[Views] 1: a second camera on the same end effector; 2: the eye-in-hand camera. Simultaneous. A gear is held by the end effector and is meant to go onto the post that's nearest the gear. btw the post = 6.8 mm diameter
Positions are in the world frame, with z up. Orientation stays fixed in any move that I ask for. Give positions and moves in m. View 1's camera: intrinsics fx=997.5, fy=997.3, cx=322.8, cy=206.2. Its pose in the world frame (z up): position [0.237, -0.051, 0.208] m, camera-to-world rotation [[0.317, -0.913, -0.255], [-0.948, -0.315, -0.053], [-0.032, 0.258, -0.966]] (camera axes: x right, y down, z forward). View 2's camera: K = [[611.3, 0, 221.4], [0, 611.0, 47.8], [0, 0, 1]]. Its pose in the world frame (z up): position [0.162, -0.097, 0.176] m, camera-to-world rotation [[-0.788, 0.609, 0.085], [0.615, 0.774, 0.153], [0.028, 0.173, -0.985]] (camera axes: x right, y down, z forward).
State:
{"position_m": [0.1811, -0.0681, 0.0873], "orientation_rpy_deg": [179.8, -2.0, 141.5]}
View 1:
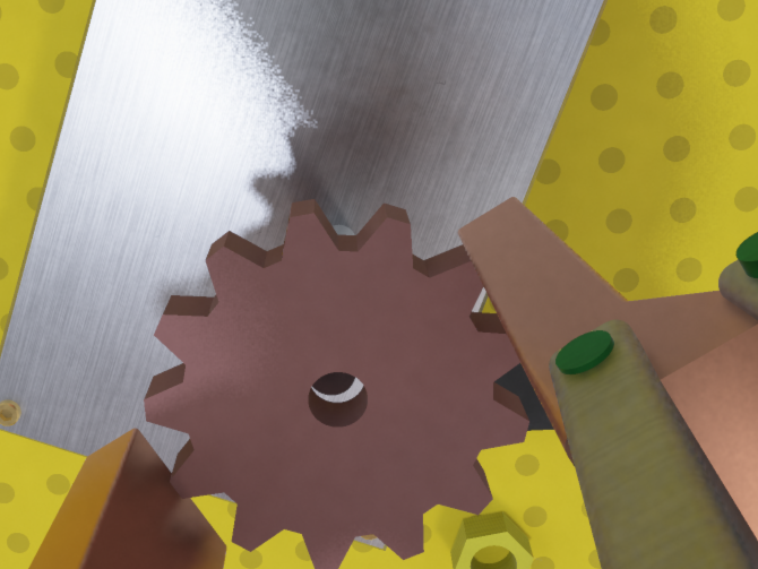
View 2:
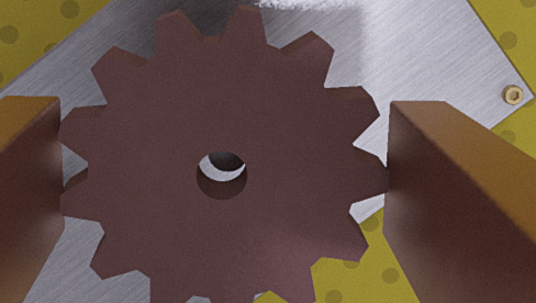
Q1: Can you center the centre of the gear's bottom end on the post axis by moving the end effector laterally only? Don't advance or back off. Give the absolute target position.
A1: [0.1802, -0.0675, 0.0873]
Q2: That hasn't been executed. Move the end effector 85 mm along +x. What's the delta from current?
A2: [0.0850, 0.0000, 0.0000]
